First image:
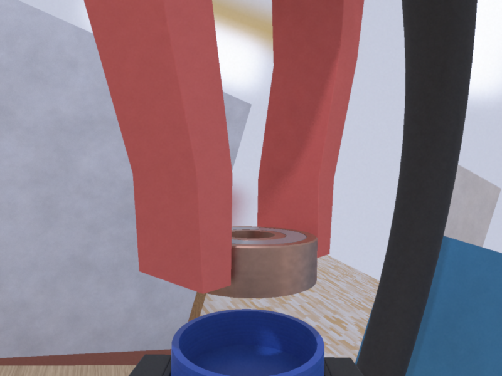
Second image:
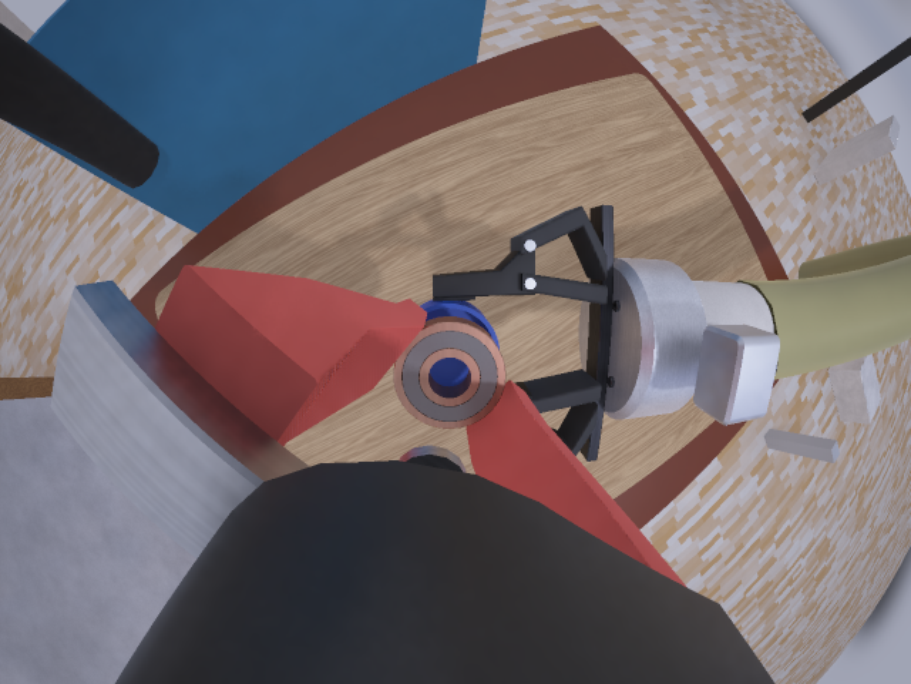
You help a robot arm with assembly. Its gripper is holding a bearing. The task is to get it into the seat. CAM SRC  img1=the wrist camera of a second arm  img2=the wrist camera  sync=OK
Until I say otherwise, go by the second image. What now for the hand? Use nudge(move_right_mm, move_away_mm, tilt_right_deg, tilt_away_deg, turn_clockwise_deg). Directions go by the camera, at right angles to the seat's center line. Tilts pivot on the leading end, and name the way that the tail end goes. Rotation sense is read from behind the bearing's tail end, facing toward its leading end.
nudge(0.0, 0.0, 0, 0, 0)
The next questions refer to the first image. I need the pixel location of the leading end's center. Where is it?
(249, 275)
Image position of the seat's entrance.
(248, 337)
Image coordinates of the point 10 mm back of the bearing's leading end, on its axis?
(249, 238)
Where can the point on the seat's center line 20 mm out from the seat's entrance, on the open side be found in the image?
(249, 263)
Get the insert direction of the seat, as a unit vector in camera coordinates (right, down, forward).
[-0.02, 1.00, 0.01]
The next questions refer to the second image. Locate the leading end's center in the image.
(449, 367)
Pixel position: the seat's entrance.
(448, 355)
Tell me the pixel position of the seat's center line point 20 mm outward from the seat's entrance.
(449, 370)
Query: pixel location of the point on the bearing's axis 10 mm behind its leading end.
(449, 377)
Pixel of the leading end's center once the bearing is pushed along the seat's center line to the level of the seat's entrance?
(448, 355)
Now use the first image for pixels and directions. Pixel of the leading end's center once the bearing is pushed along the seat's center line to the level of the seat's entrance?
(248, 337)
